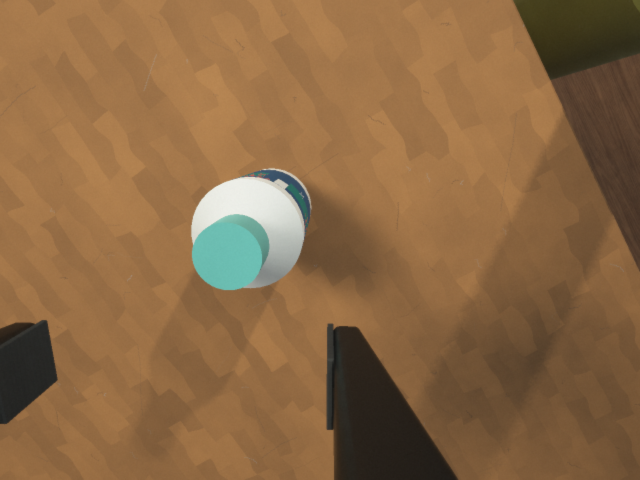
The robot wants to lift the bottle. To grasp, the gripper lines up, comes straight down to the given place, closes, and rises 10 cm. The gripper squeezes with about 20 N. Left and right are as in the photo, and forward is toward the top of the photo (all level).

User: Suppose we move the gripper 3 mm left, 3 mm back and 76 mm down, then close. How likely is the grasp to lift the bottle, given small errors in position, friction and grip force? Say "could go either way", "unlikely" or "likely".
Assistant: could go either way

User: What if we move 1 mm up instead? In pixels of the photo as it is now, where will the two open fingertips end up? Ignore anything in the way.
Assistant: (50, 352) and (327, 356)

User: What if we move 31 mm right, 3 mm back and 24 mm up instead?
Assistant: (125, 426) and (483, 433)
